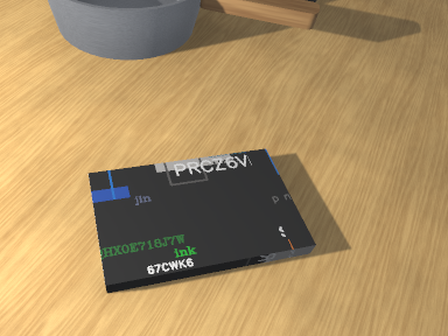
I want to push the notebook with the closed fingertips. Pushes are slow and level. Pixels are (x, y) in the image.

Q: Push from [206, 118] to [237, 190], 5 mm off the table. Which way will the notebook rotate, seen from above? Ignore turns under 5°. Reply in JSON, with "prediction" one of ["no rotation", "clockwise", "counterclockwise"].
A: {"prediction": "clockwise"}
